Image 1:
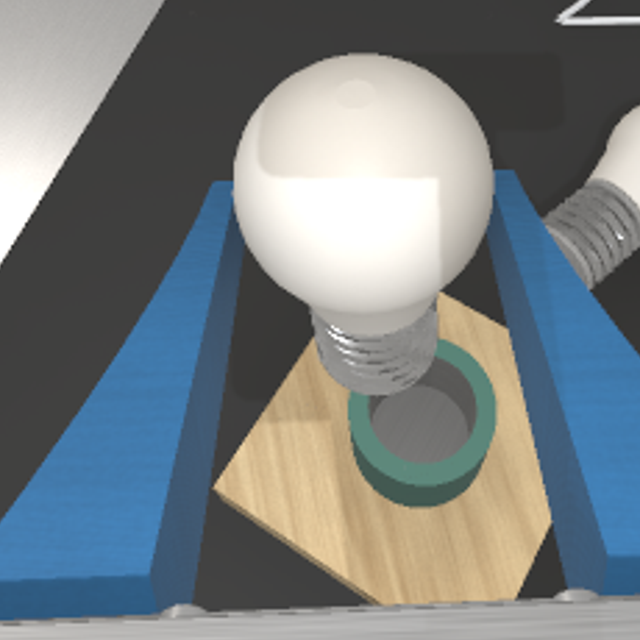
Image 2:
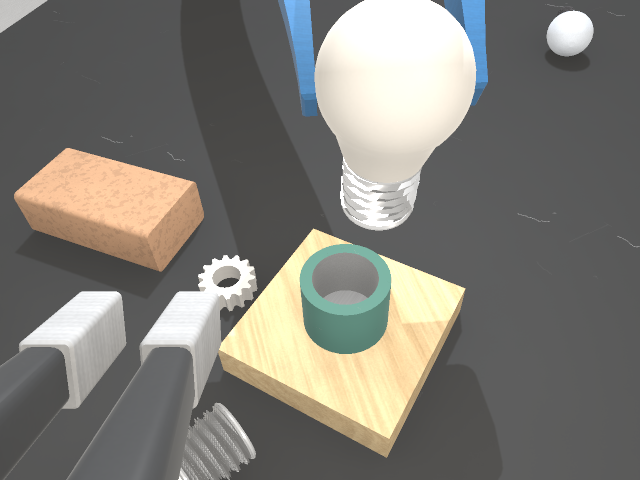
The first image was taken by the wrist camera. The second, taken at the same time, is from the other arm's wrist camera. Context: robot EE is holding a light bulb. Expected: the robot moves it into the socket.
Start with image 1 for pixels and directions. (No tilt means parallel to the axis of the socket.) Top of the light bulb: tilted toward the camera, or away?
Away

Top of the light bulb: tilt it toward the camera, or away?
Toward

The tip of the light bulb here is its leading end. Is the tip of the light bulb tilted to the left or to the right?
The tip is tilted to the right.

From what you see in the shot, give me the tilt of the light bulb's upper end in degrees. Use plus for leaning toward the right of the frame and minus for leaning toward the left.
-3°

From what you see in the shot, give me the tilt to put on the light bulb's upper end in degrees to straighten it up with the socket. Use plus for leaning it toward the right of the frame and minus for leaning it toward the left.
3°

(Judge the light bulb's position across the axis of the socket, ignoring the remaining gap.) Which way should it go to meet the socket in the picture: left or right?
Right

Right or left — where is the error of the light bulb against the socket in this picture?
Left
